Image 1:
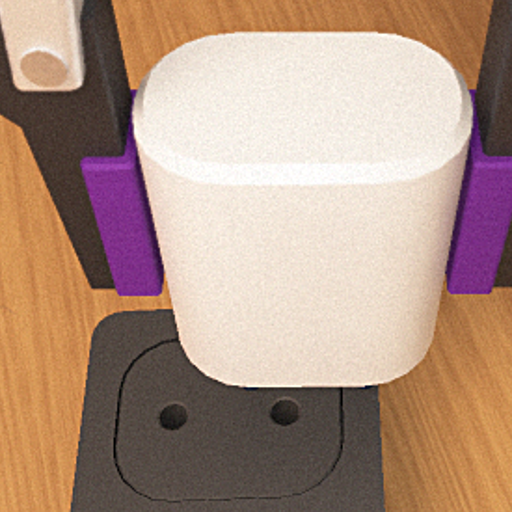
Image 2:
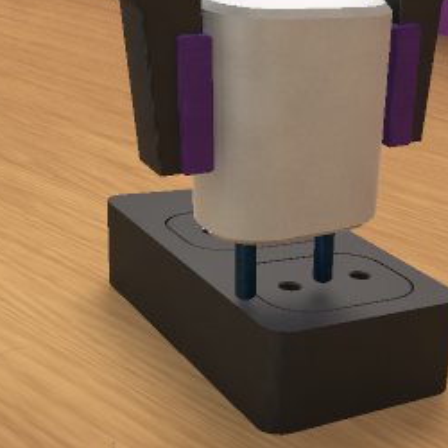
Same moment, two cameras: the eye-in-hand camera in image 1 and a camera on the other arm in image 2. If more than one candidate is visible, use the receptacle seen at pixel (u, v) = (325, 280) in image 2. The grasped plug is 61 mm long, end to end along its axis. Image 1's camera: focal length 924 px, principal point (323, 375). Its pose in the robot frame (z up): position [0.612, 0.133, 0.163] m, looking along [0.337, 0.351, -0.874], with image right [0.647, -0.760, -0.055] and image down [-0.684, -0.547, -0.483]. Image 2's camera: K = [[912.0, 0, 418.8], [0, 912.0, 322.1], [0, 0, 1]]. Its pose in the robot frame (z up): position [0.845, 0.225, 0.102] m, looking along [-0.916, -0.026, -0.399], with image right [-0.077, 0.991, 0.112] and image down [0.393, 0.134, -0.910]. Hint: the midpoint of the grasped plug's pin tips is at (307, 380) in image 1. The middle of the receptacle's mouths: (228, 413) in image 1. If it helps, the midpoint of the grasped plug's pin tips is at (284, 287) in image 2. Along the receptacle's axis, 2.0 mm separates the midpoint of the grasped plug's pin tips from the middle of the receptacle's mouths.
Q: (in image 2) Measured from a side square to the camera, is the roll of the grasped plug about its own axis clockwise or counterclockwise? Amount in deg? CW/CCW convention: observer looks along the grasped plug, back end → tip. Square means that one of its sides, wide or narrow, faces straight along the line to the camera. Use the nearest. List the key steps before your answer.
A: Across its tip, its midline runs from (236, 298) to (330, 277)
Square to the camera, that would run from (230, 285) to (338, 289)
So it's rolled about 30° counterclockwise
Final answer: counterclockwise, 30°
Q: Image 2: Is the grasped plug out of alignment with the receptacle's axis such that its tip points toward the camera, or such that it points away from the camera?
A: away
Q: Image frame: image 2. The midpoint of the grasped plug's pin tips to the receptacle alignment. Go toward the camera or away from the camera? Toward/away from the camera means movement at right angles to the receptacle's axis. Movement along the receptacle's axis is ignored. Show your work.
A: Image 2: tip at (284, 287), receptacle at (325, 280)
Image 1: tip at (307, 380), receptacle at (228, 413)
Let g be the gap along the axis, d the offset away from image 2's camera, and s the offset to the right in image 2
s ≈ -9.0 mm
In image 2 it looks -2.3 mm out along the axis: 0.93 g + 0.37 d + 0.01 s = -2.3
In image 1 it looks 14.3 mm across the axis (right is positive): -0.76 d - 0.65 s = 14.3
Solving: g = 2.0 mm, d = -11.1 mm
Final answer: away
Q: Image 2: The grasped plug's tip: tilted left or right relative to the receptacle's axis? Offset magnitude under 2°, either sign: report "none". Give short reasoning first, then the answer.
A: Tip at (284, 287)
50 mm back along its center line: (292, 55)
If it were straight, that would be at (298, 52)
The difference has a component of 5.5 px left
At about 5.21 px/mm, that's 5.5 / 5.21 = 1.1 mm
Its back end leans asin(1.1 / 50) = 1° that way, so its tip points right
Final answer: none
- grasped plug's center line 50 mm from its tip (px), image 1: (304, 164)
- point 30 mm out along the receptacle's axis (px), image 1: (198, 318)
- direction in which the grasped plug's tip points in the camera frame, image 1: [0.00, 0.54, 0.84]
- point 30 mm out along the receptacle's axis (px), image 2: (335, 152)
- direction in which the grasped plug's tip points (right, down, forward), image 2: [-0.10, 0.87, 0.48]
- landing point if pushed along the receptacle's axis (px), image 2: (284, 296)
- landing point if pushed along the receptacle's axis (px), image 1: (308, 385)
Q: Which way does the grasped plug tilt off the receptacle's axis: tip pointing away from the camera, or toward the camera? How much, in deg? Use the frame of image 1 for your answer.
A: toward, 3°
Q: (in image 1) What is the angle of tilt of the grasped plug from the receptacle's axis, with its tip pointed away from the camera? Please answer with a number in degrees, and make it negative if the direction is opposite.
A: -3
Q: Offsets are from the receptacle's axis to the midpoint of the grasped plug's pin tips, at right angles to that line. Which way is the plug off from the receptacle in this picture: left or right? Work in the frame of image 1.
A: right
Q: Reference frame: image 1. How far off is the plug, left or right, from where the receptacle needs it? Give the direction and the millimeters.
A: 14.2 mm right
